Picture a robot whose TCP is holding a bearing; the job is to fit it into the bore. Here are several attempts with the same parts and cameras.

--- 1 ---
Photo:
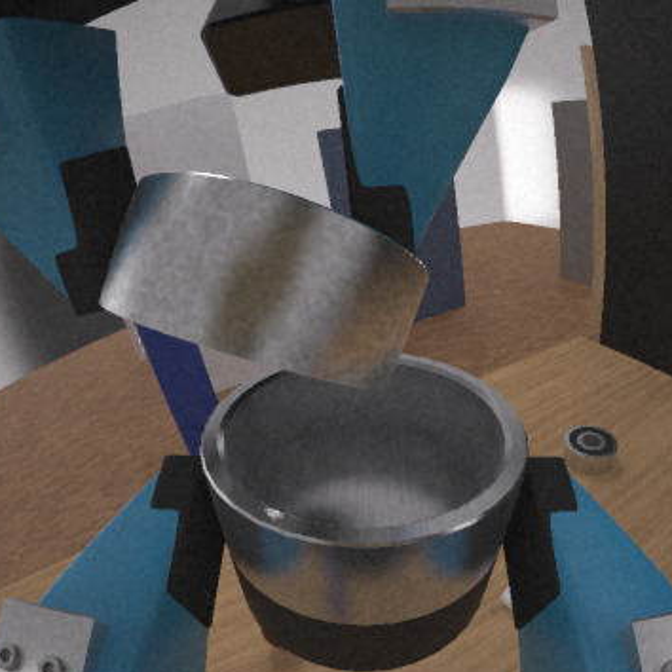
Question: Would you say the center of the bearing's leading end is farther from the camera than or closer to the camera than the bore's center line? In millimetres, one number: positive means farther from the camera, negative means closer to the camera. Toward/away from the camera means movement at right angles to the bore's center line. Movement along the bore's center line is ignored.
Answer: 3.6

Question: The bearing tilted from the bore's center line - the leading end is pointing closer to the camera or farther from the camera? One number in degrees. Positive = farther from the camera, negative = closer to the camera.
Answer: -19

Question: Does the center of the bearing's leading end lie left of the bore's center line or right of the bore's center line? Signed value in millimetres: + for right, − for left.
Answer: -17.9

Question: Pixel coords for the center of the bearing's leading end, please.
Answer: (245, 338)

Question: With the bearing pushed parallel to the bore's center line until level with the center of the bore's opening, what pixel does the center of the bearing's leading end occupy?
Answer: (256, 415)

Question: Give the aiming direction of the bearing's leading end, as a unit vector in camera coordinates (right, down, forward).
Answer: [-0.34, 0.91, 0.24]

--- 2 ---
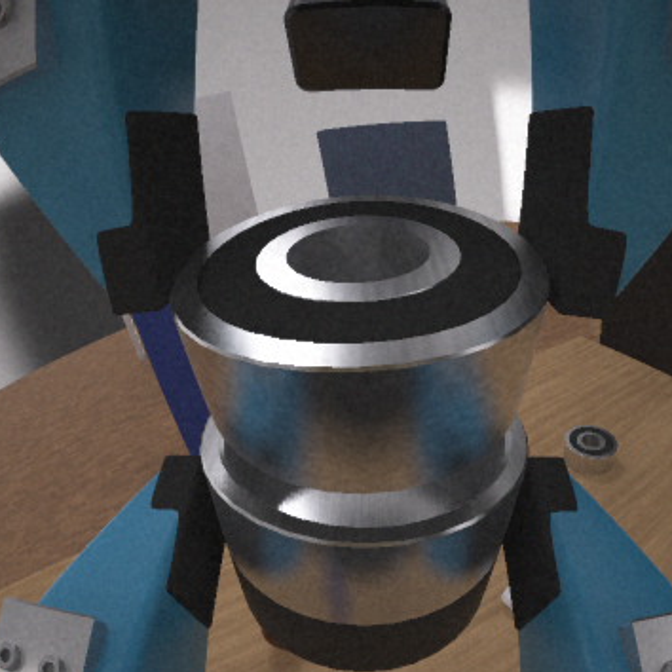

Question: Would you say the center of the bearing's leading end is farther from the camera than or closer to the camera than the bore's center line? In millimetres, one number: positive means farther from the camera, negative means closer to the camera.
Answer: -2.3

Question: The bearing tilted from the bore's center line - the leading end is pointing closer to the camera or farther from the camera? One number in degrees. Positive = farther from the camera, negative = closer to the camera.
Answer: 13

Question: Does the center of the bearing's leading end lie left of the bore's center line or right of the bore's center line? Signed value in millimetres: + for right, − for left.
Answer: -0.1

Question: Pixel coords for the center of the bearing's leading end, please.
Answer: (363, 360)

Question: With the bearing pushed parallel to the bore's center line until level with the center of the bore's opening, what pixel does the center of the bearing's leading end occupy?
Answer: (363, 426)

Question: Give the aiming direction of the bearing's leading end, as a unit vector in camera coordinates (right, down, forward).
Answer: [0.05, 0.64, 0.77]

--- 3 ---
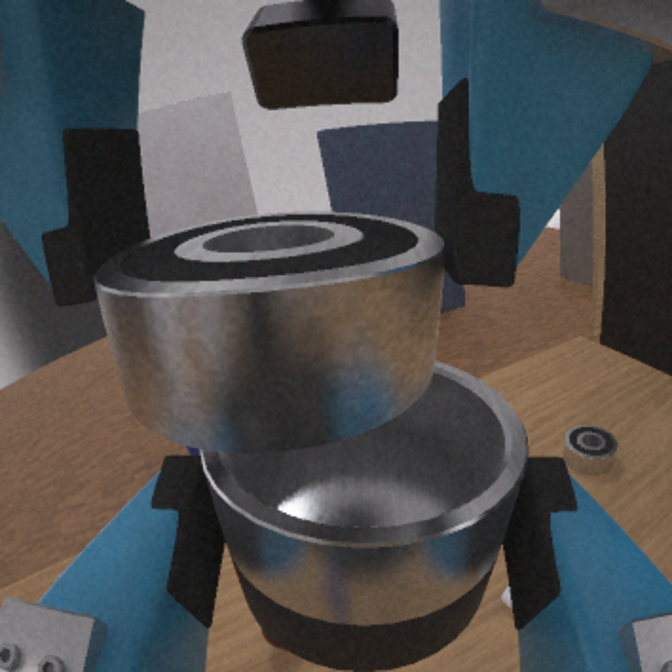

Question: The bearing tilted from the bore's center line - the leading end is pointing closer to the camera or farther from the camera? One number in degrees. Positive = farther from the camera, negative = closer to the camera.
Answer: 2

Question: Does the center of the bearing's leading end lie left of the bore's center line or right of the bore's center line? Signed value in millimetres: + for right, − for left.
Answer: -13.1

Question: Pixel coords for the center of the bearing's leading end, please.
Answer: (277, 353)

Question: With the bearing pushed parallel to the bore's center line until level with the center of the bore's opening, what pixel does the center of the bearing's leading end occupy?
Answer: (284, 422)

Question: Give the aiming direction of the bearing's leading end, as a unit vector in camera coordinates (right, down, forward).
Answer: [-0.01, 0.78, 0.63]

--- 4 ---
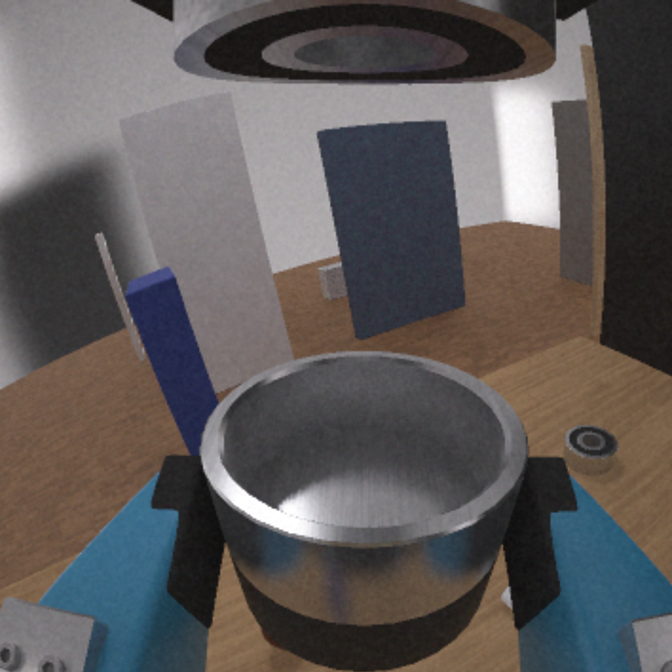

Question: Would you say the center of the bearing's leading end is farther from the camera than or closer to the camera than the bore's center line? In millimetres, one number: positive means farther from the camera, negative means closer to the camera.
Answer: 0.0

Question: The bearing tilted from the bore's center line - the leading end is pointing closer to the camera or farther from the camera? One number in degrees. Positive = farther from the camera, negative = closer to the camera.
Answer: 0

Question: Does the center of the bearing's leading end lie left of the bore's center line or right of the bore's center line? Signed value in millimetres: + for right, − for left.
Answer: 0.0

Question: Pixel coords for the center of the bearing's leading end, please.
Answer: (364, 53)

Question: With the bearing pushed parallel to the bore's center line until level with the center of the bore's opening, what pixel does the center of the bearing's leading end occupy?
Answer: (364, 418)

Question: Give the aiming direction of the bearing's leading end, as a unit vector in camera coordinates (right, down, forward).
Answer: [0.00, 0.80, 0.60]

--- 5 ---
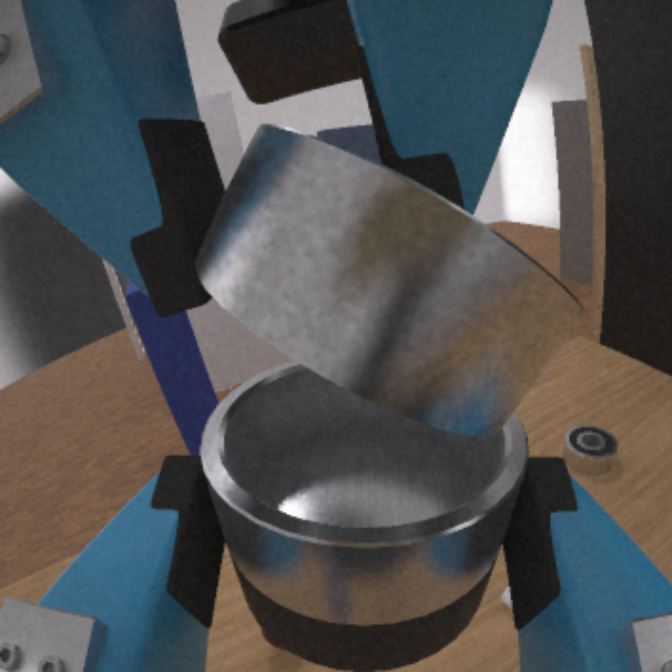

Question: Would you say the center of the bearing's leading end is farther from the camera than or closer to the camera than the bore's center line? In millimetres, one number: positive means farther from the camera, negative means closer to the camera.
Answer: -4.6

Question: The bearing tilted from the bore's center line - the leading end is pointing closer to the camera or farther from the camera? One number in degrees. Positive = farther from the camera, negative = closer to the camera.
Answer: -5

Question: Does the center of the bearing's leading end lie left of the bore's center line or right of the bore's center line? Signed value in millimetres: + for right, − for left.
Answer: -0.7

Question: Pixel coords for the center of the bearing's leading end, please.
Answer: (359, 324)

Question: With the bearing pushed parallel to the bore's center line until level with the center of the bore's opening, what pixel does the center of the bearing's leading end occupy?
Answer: (360, 434)

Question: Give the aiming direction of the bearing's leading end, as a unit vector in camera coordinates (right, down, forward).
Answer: [-0.48, 0.75, 0.46]

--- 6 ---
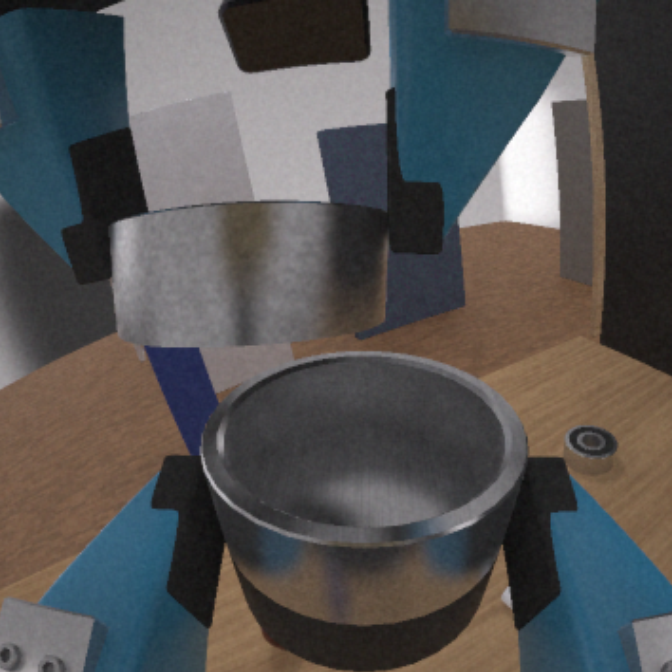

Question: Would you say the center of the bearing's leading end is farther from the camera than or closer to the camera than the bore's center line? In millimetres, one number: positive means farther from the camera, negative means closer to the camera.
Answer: 13.4

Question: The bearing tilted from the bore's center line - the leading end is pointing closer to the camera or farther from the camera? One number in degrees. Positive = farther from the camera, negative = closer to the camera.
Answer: -10

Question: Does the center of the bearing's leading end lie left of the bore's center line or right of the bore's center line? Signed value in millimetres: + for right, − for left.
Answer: -17.9

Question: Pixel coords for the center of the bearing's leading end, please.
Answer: (251, 315)

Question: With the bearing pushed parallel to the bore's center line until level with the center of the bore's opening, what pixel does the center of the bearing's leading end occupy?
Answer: (260, 387)

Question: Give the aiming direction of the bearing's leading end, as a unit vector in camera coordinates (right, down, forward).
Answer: [-0.03, 0.89, 0.45]

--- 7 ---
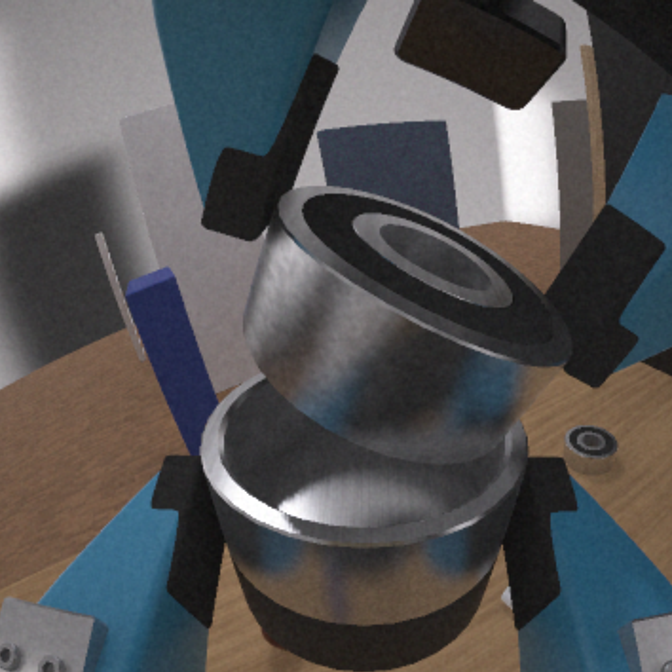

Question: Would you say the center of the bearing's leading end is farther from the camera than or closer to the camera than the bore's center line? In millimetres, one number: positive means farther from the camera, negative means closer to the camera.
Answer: 4.3

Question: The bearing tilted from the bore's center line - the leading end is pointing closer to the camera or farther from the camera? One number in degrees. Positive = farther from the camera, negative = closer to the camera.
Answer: 10

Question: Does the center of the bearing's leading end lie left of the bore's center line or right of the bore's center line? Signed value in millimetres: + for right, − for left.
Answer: 3.3

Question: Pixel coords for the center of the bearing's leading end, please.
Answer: (386, 348)

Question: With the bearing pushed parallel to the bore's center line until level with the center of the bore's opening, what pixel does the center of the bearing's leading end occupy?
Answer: (384, 404)

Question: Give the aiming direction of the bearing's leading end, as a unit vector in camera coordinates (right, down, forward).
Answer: [-0.37, 0.63, 0.68]

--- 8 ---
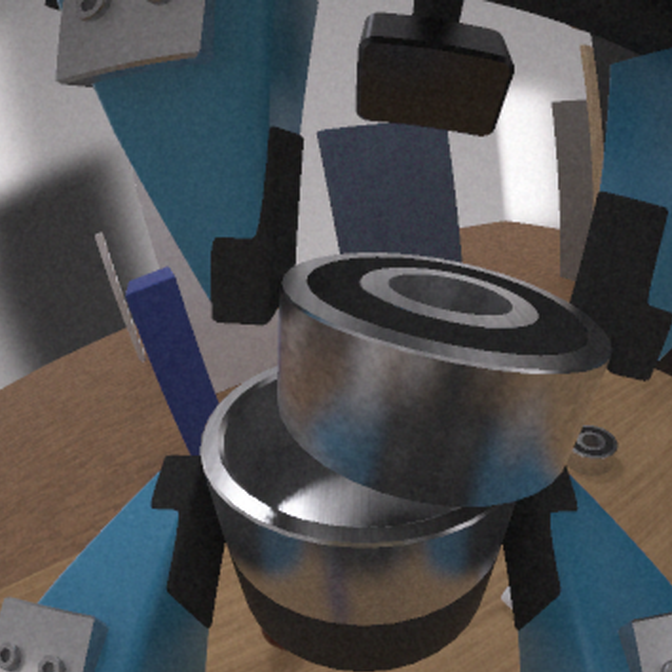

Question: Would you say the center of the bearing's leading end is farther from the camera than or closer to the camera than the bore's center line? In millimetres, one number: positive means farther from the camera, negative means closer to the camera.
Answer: -1.2

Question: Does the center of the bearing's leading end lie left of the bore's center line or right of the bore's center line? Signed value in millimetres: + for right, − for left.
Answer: 10.1

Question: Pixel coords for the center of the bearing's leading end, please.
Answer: (428, 400)

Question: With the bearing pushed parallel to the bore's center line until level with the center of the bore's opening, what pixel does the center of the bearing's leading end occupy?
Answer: (426, 425)

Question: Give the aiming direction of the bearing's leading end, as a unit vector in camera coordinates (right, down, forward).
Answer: [-0.10, 0.79, 0.60]
